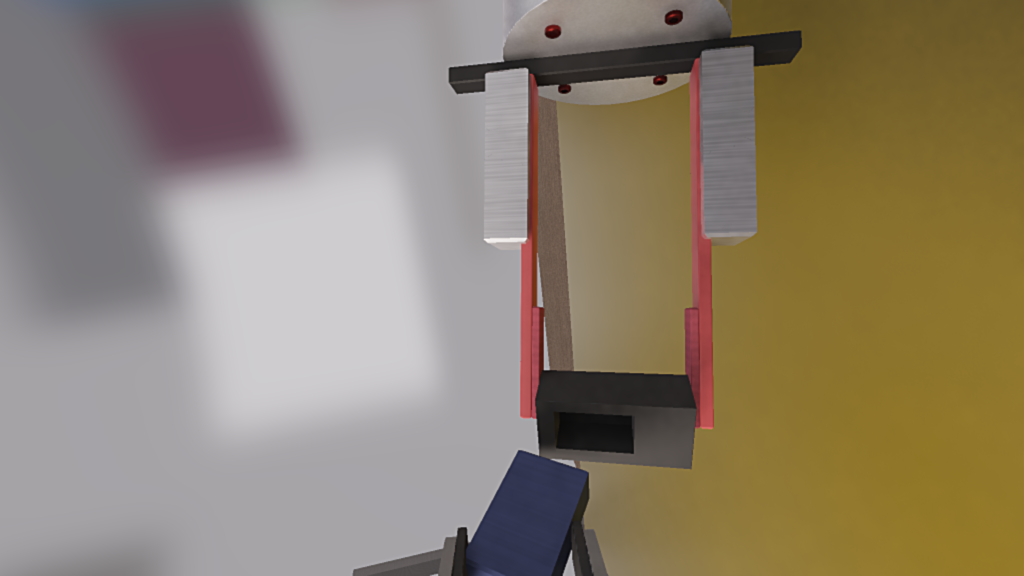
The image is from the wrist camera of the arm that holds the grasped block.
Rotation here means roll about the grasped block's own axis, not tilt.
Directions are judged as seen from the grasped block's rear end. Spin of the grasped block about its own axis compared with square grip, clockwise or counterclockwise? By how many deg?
counterclockwise, 5°
